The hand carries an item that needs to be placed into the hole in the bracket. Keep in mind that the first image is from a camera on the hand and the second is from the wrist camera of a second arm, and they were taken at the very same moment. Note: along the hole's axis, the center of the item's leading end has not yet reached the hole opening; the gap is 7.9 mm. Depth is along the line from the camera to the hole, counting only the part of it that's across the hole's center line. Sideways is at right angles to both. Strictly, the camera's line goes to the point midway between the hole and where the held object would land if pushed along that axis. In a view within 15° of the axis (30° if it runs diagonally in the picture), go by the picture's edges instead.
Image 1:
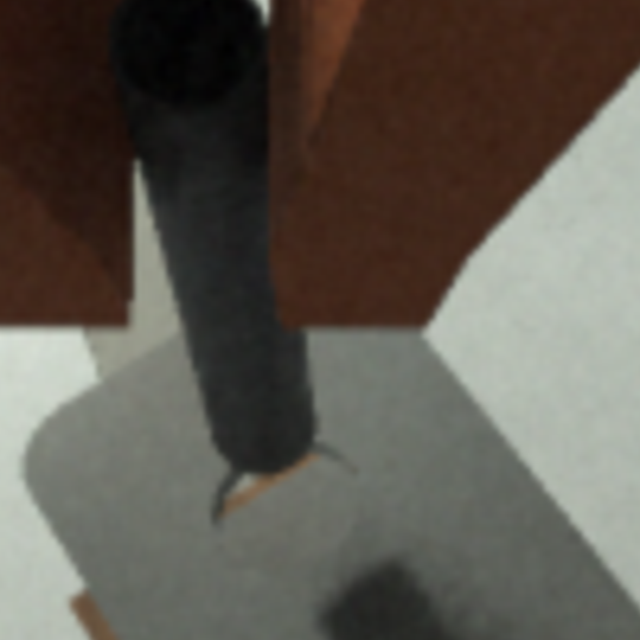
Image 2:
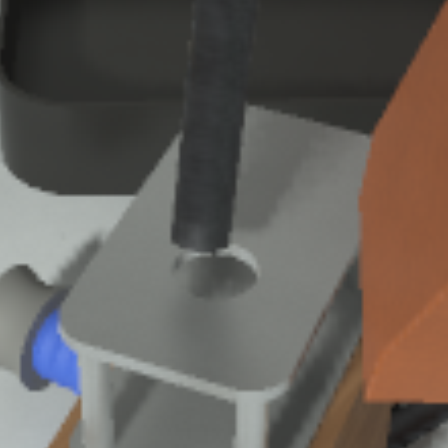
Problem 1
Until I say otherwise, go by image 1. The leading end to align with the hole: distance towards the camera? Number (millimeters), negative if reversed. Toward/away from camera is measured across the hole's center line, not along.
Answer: 3
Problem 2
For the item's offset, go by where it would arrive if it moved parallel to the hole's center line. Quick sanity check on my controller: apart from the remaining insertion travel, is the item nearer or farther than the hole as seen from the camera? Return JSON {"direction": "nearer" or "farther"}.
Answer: {"direction": "farther"}
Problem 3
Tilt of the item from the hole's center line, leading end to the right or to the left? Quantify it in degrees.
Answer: left, 4°
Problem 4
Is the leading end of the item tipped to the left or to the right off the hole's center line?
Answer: left
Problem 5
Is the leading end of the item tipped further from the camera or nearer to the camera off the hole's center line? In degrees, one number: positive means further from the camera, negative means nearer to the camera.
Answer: 19
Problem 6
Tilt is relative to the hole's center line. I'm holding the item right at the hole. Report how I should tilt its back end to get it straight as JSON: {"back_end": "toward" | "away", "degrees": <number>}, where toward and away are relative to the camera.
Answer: {"back_end": "away", "degrees": 19}
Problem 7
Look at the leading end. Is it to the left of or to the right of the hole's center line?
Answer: right
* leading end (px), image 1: [263, 425]
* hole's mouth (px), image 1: [286, 503]
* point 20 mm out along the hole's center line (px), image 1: [224, 380]
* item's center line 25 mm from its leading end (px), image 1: [244, 327]
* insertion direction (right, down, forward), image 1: [0.22, 0.52, 0.83]
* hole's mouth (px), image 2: [215, 270]
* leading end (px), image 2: [200, 240]
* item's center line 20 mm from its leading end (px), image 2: [213, 117]
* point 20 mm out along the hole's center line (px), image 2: [218, 171]
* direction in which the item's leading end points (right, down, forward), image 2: [-0.11, 0.84, 0.53]
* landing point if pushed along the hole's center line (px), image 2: [199, 278]
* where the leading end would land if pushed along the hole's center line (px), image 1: [286, 473]
